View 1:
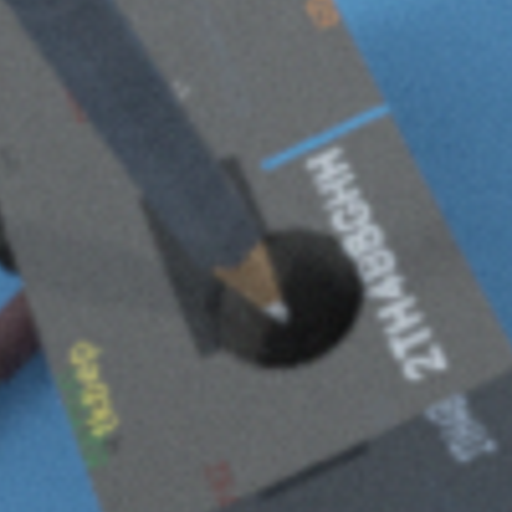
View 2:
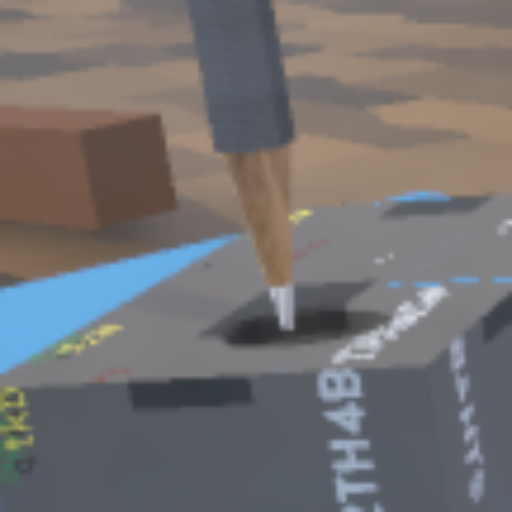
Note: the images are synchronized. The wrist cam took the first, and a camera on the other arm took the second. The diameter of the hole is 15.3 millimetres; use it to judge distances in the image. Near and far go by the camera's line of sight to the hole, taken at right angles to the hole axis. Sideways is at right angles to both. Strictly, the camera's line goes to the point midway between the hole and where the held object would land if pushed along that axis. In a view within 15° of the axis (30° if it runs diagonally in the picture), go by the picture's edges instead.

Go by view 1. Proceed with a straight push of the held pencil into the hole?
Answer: Yes. It's lined up and straight, so slide it straight in.
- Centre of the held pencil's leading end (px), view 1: [281, 315]
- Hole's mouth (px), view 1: [285, 294]
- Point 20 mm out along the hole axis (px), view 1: [216, 196]
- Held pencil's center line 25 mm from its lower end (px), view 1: [191, 190]
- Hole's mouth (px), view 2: [307, 324]
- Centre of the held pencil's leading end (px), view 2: [287, 329]
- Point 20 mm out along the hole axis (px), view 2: [269, 104]
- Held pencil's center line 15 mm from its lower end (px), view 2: [258, 164]
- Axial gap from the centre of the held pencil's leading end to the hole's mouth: 0.2 mm
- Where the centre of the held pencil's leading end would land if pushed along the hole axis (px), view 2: [288, 330]
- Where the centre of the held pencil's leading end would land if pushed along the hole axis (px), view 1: [282, 316]
